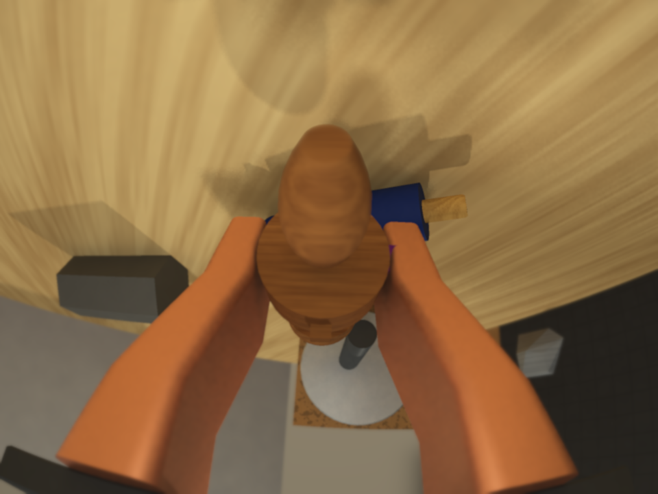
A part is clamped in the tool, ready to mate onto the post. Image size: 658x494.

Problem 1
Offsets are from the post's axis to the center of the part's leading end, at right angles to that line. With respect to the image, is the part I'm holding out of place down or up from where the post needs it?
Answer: up
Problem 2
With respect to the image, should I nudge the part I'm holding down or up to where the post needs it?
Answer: down
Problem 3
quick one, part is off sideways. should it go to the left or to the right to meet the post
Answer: to the right
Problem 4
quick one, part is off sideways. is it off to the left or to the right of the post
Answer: to the left
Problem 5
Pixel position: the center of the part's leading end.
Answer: (321, 311)
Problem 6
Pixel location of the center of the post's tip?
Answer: (362, 333)
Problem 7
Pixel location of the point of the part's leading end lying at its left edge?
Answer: (287, 311)
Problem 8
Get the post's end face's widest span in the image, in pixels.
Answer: 30 px
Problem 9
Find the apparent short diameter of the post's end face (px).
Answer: 28 px
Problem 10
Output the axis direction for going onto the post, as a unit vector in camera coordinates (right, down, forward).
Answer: [-0.02, 0.43, 0.90]
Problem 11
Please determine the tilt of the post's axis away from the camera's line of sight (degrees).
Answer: 14 deg
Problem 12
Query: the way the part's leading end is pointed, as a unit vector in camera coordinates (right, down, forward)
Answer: [-0.02, 0.43, 0.90]
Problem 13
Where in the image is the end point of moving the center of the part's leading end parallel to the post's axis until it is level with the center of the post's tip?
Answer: (321, 331)
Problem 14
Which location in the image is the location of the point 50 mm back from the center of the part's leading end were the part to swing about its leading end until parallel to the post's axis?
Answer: (324, 225)
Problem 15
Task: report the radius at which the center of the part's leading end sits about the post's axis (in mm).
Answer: 14.2 mm
